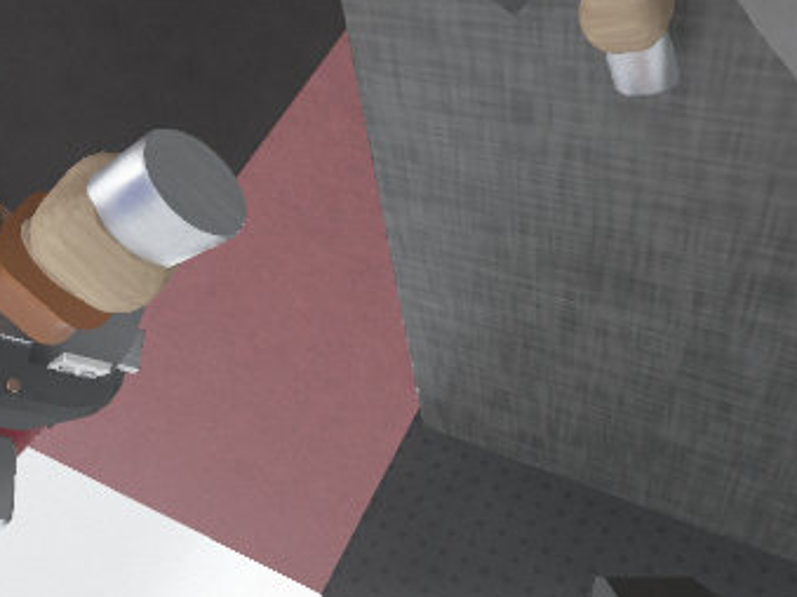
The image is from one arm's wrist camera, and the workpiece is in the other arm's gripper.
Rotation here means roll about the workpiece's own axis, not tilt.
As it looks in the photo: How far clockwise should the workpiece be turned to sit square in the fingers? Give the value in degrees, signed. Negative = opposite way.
-26.4
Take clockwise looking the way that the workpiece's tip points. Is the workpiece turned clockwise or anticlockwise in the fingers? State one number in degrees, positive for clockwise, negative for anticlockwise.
-26.4
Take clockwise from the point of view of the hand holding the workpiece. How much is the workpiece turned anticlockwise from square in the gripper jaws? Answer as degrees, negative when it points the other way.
26.4
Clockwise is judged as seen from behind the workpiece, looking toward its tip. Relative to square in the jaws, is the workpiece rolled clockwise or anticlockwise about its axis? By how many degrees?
Anticlockwise, 26.4°
